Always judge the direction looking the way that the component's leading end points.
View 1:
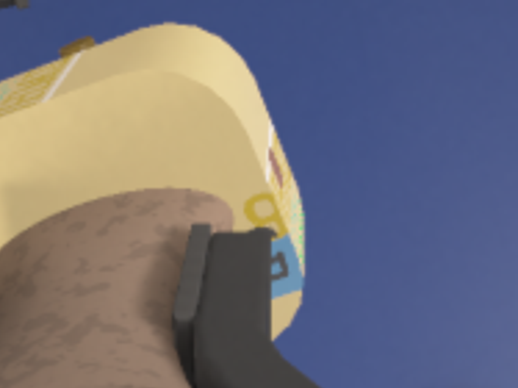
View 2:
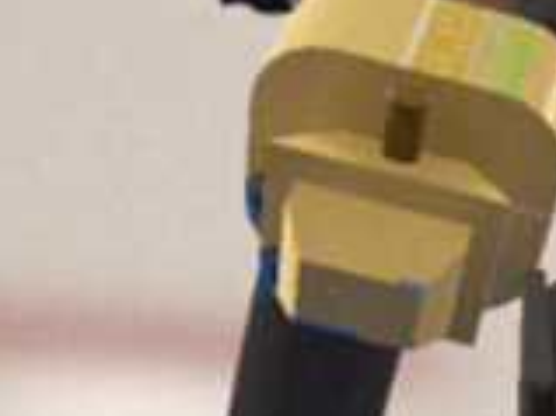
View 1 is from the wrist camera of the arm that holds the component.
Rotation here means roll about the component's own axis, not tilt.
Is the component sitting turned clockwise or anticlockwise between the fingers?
Anticlockwise
